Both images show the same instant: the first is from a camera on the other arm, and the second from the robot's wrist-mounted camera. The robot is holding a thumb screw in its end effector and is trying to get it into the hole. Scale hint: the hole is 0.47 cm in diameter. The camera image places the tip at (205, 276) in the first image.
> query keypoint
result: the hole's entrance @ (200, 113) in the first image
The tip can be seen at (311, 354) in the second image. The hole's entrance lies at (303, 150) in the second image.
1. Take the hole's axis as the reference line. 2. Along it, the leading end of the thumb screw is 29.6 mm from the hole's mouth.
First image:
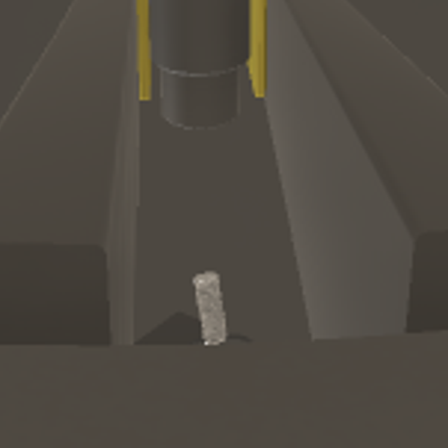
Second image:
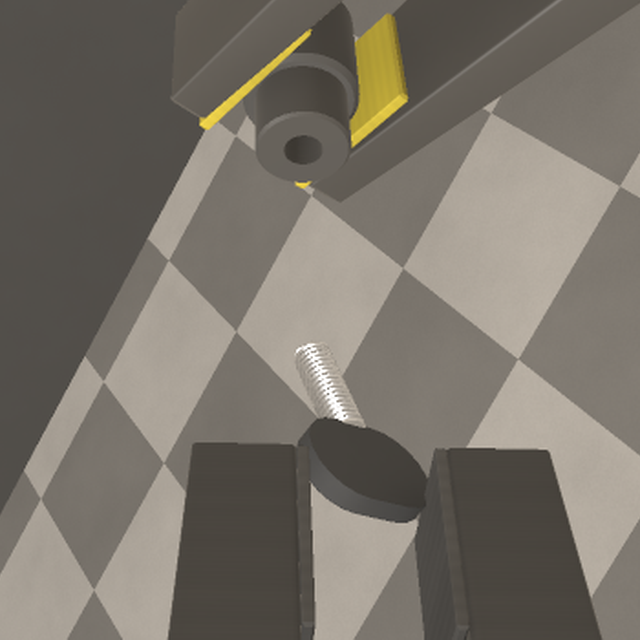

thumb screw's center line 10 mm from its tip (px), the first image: (214, 333)
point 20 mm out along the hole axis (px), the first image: (201, 229)
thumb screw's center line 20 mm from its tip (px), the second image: (380, 506)
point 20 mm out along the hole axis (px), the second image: (308, 276)
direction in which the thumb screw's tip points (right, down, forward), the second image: [-0.27, -0.56, 0.78]
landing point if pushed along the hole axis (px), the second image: (302, 157)
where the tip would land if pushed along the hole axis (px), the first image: (204, 110)
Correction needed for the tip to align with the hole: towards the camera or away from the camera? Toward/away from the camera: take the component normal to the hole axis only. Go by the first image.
towards
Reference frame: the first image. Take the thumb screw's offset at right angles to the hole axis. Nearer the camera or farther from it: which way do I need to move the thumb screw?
Nearer the camera.
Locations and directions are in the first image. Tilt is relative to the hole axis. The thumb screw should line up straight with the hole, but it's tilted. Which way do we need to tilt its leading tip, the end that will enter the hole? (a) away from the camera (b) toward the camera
b
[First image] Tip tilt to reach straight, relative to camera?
15° toward the camera.
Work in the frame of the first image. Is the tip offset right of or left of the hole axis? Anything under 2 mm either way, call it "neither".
neither
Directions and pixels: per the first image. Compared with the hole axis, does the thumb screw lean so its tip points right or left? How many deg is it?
left, 8°
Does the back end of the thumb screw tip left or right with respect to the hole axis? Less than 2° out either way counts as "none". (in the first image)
right
